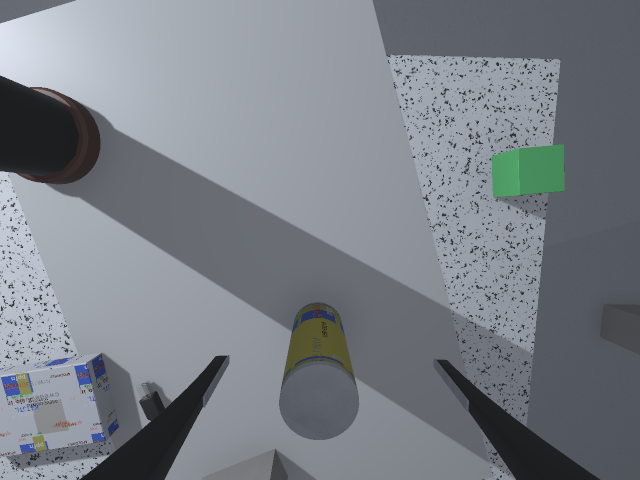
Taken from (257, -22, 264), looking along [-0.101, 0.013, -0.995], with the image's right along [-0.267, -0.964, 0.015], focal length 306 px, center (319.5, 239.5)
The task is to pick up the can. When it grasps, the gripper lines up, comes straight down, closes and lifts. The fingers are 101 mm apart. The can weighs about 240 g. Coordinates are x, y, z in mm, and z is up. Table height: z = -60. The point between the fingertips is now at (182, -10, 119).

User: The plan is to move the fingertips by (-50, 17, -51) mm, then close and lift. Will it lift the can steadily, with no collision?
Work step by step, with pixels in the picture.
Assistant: Open fingertips: (248, 396) and (397, 399)
Their height above the table: 128 mm
Way in: clear.
The fingers overlap it by 6 mm from their tips.
Width at the pads: 52 mm
Once gripped, the pads press on it head-on.
Weight: about 240 g
Center of mass: (318, 354), 1 mm horizontally from the middle of where it's gripped
The pads can hold that.
Answer: Yes.

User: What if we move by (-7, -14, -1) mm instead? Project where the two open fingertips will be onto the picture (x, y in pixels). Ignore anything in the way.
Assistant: (261, 362) and (462, 366)

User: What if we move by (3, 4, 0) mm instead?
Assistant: (219, 354) and (423, 358)

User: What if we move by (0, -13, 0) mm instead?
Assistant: (254, 352) and (458, 355)

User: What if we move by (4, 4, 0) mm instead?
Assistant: (218, 352) and (422, 356)

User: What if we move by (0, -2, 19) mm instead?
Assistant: (220, 379) and (453, 383)

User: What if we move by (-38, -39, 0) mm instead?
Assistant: (325, 407) and (524, 410)

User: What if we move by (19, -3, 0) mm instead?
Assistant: (223, 321) and (429, 325)

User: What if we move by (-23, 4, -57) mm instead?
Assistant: (256, 350) and (403, 353)
